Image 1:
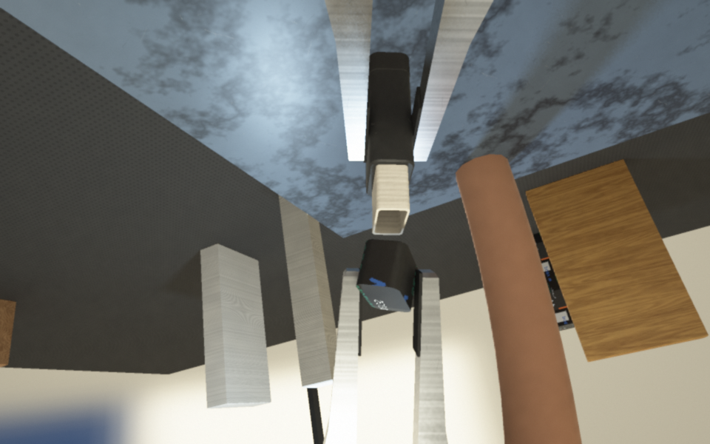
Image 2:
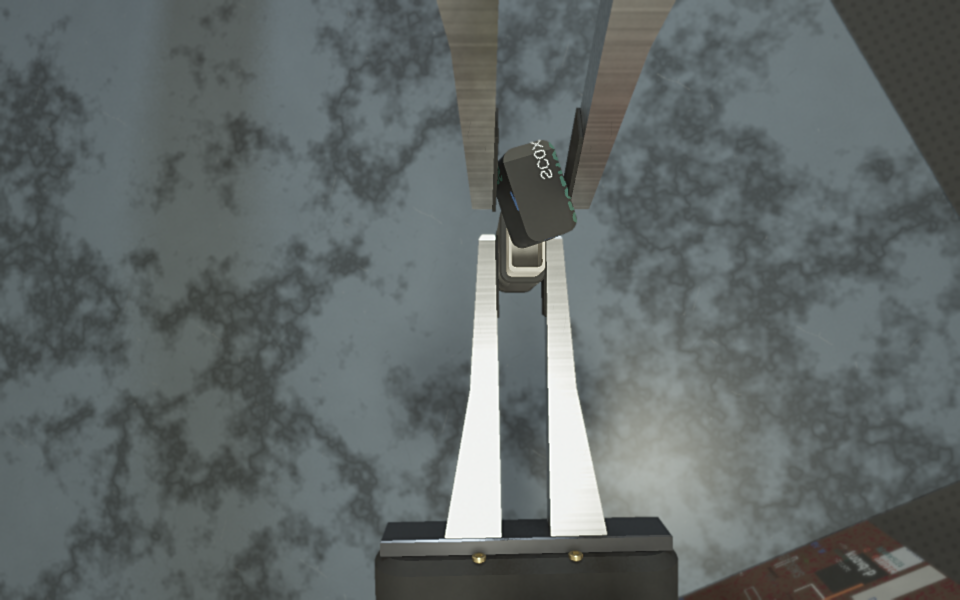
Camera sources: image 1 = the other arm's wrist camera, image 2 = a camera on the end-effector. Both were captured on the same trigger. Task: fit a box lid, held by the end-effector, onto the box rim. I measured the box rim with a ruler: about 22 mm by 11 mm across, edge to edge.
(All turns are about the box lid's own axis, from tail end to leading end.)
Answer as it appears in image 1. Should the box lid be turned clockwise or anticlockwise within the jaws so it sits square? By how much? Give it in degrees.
18.8 degrees clockwise
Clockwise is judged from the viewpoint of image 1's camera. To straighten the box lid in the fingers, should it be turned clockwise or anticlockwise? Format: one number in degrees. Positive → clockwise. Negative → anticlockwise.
18.8
